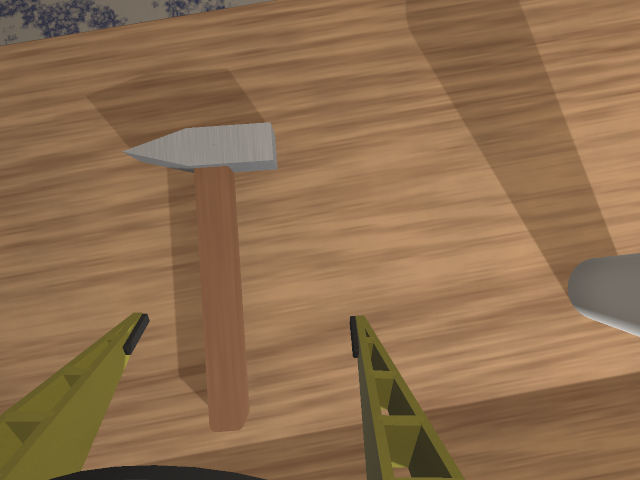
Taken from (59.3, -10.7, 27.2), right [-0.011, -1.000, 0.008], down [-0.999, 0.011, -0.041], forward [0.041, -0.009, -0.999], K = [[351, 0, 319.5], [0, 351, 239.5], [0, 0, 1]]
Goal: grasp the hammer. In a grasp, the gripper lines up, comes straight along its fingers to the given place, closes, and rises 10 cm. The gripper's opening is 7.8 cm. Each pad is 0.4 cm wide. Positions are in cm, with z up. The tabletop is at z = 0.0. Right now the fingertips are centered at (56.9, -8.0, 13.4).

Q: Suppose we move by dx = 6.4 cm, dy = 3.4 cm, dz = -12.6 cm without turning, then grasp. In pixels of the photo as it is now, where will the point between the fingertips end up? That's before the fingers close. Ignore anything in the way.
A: (236, 202)

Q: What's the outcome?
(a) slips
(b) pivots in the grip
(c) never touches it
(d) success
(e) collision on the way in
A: b
